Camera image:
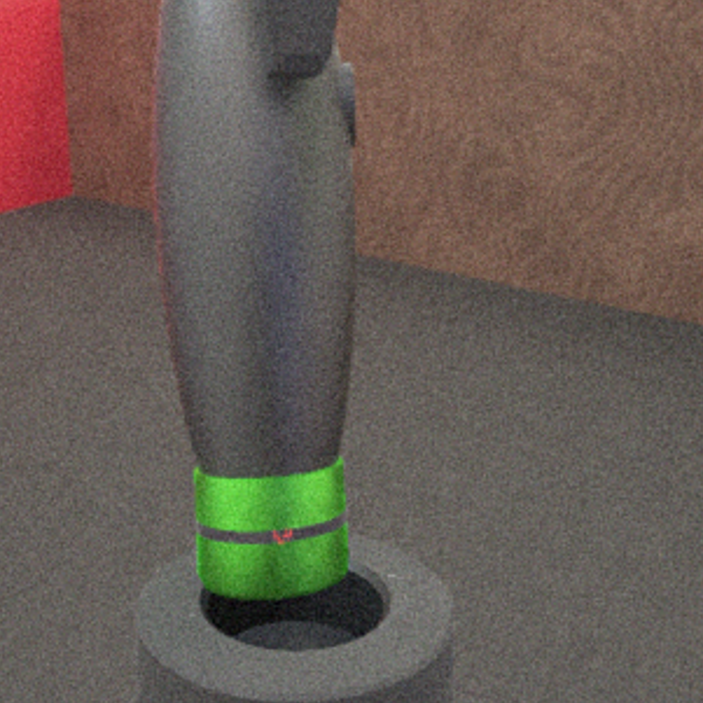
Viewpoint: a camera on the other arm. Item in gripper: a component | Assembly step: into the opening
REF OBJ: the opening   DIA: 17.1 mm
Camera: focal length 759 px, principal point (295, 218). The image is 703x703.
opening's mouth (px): (295, 594)
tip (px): (274, 573)
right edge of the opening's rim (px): (382, 593)
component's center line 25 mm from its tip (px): (261, 319)
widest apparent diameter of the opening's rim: 176 px
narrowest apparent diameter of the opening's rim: 92 px
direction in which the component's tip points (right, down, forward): [0.06, 0.99, -0.14]
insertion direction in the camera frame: [0.00, 1.00, 0.03]
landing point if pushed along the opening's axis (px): (274, 587)

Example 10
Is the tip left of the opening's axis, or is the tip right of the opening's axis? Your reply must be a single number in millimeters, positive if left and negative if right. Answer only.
2.1

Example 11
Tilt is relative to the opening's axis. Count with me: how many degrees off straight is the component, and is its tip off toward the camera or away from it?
10 degrees, toward the camera.

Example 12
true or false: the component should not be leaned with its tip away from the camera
false

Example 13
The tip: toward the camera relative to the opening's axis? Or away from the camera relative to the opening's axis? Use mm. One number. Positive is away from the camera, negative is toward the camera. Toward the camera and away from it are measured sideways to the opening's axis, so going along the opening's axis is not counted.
1.3

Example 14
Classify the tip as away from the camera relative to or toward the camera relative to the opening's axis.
away

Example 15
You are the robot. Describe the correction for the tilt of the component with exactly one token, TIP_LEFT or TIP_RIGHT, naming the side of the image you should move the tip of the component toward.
TIP_LEFT

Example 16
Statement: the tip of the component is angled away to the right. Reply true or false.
true
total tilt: 10 degrees
